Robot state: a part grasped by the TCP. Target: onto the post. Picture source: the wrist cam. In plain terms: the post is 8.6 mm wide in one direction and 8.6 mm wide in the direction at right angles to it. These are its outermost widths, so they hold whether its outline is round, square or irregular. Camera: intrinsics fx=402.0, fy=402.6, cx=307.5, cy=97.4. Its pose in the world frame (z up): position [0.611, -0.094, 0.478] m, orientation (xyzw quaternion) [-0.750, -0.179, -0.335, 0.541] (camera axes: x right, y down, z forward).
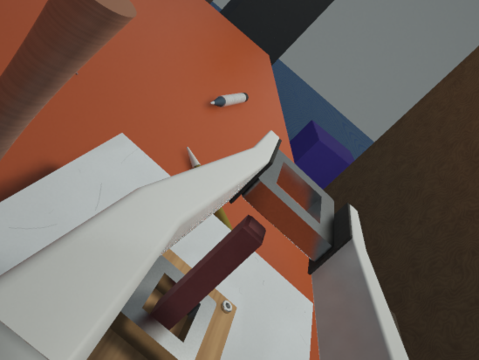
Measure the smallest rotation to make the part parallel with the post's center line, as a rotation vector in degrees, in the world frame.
[0, 0, 0]

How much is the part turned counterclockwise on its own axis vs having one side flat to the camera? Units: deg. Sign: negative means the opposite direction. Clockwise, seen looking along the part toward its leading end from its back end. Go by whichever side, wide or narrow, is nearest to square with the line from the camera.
14.9

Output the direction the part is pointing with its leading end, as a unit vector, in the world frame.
[0.00, 0.00, -1.00]

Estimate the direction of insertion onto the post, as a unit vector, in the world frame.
[0.00, 0.00, -1.00]

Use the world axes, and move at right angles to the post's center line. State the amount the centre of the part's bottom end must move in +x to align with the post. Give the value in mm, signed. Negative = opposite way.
-1
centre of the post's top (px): [257, 226]
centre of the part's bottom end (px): [284, 205]
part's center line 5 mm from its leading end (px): [294, 196]
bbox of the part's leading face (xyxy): [239, 158, 319, 264]
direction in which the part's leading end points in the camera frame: [-0.69, 0.70, 0.19]
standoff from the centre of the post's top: 12 mm
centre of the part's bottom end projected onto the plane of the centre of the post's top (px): [259, 229]
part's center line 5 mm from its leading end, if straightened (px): [294, 196]
